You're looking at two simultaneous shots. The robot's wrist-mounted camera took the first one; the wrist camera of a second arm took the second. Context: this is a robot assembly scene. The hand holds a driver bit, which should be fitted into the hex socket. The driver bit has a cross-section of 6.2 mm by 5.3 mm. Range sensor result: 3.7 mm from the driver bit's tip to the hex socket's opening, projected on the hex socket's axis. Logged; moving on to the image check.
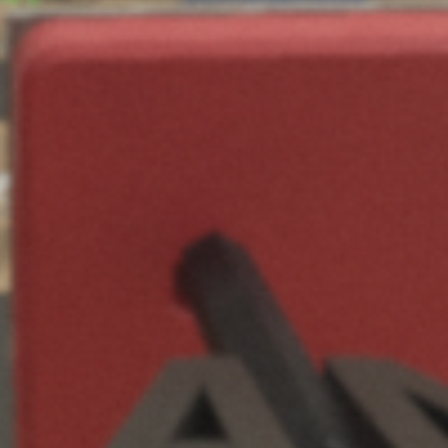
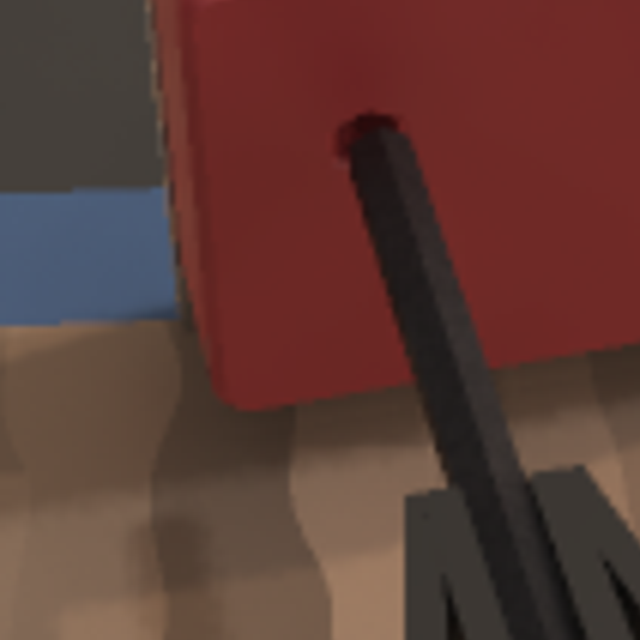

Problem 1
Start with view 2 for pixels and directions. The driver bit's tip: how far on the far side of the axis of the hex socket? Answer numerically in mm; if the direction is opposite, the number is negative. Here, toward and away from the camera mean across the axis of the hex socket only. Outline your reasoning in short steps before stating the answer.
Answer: View 2: leading end at (378, 150), hex socket at (369, 143)
View 1: leading end at (213, 265), hex socket at (207, 285)
Let g be the gap along the axis, d the offset away from view 2's camera, and s the offset to the right in view 2
s ≈ 0.6 mm
In view 2 it looks 0.8 mm out along the axis: 0.69 g + 0.73 d = 0.8
In view 1 it looks -1.2 mm out along the axis: 0.24 g + 0.95 d + 0.22 s = -1.2
Solving: g = 3.6 mm, d = -2.3 mm
Answer: -2.3
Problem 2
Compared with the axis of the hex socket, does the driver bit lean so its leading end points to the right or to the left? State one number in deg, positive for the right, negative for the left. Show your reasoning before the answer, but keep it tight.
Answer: Leading end at (378, 150)
50 mm back along its center line: (523, 599)
If it were straight, that would be at (523, 599)
The difference has a component of 0.0 px to the right
At about 13.68 px/mm, that's 0.0 / 13.68 = 0.0 mm
Its tail end leans asin(0.0 / 50) = 0° that way
Answer: 0
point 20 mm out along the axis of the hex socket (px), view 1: (234, 343)
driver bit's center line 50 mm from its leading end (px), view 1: (299, 440)
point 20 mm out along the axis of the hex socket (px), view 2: (420, 302)
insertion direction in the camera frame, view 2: [-0.21, -0.66, 0.72]
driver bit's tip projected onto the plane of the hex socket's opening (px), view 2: (369, 122)
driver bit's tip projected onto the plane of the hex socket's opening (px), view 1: (208, 256)
